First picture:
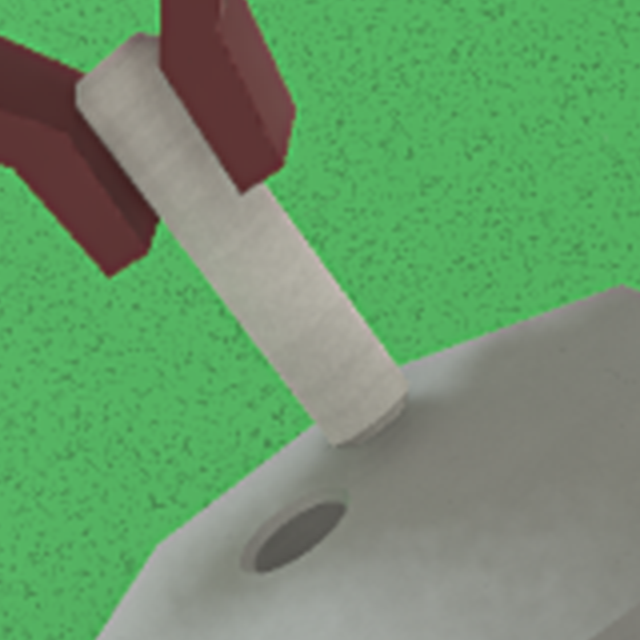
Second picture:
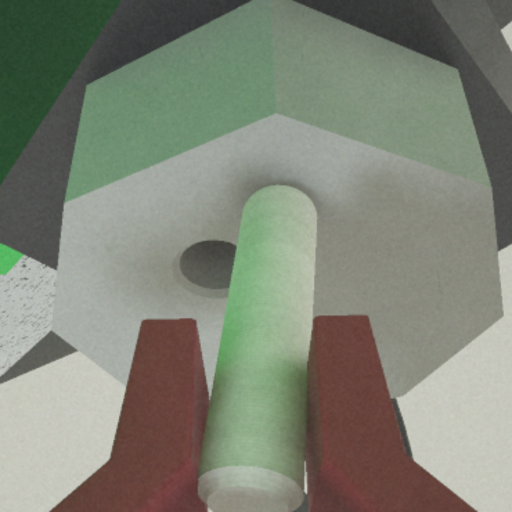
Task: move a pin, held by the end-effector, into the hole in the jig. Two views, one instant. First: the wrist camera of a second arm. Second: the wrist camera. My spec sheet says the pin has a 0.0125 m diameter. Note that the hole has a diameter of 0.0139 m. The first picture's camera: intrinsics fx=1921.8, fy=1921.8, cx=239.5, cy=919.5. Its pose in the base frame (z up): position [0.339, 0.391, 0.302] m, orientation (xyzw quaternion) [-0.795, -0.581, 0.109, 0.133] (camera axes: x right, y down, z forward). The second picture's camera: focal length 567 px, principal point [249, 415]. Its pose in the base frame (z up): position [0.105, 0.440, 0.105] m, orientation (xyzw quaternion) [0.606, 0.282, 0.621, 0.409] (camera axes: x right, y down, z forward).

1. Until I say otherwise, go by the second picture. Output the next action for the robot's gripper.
Tilt the pin's tail end 6.2° right and 8.4° away from the camera, pivoting on its tip. Move the pin 12 mm left and 15 mm away from the camera. Then slide it straight in.
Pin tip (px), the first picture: [377, 423]
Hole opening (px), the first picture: [294, 530]
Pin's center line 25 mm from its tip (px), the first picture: [259, 263]
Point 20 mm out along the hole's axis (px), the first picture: [205, 403]
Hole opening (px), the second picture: [215, 271]
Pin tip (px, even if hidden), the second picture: [280, 213]
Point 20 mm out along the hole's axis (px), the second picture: [213, 358]
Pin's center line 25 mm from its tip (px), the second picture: [268, 318]
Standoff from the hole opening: 1 mm
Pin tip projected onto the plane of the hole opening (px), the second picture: [280, 209]
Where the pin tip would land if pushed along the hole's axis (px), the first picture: [381, 429]
